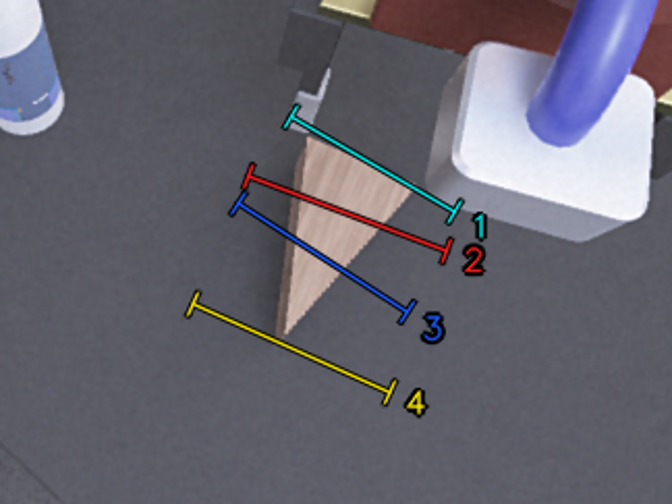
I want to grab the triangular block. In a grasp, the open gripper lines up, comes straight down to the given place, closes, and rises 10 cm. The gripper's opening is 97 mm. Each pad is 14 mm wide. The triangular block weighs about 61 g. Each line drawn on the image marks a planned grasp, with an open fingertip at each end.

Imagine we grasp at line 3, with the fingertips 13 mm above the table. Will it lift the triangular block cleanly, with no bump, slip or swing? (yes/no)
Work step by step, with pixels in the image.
Open fingertips: (238, 203) and (407, 312)
Way in: clear.
The fingers overlap it by 23 mm from their tips.
Width at the pads: 33 mm
Once gripped, the pads press on it about 15° from head-on.
Weight: about 61 g
Center of mass: (329, 226), 15 mm horizontally from the middle of where it's gripped
The pads can hold that.
Answer: yes
